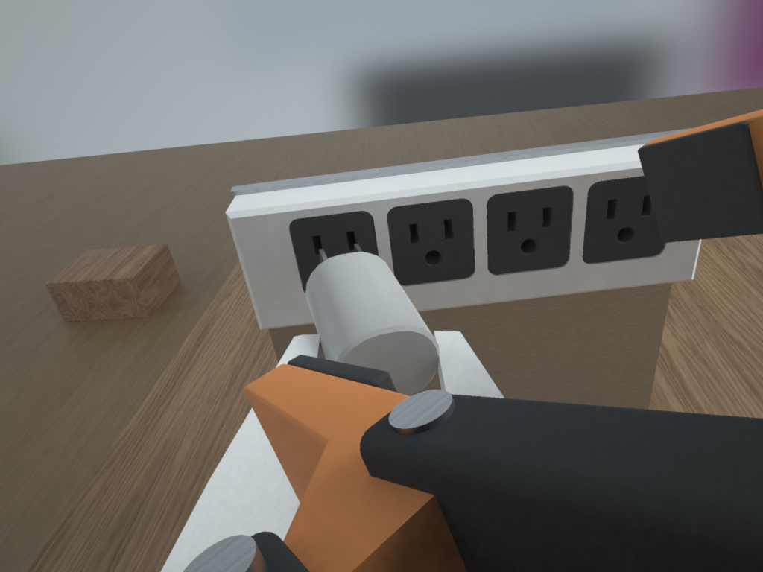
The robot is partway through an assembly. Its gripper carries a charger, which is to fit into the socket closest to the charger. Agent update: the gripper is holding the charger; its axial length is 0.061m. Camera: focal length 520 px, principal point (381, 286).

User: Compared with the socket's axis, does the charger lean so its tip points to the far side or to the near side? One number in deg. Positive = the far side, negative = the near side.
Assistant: +2
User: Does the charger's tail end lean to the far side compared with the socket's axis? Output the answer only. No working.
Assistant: No
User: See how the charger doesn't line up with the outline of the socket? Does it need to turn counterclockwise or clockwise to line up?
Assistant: counterclockwise
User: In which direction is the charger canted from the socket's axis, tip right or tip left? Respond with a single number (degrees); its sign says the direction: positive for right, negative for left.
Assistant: -15
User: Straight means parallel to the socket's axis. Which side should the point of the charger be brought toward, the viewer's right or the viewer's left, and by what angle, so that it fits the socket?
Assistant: The viewer's right, 15°
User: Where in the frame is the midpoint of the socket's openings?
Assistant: (336, 255)
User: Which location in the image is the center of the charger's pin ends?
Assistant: (339, 266)
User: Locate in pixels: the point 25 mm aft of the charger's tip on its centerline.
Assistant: (356, 301)
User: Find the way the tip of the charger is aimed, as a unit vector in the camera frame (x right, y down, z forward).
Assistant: [-0.28, -0.48, 0.83]
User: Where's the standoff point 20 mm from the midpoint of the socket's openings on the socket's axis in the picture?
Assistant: (333, 282)
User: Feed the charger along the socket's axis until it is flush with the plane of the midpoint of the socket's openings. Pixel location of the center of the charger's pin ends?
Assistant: (340, 256)
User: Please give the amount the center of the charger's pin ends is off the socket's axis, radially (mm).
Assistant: 1 mm
